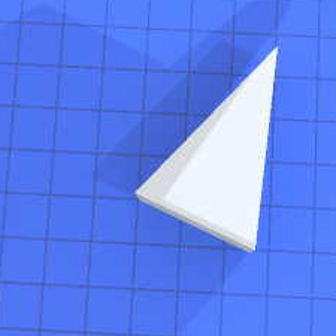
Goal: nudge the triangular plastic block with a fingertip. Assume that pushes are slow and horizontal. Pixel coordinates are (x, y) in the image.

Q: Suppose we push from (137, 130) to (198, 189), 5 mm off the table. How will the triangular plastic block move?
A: It slides, and turns counterclockwise by about 30° (seen from above).
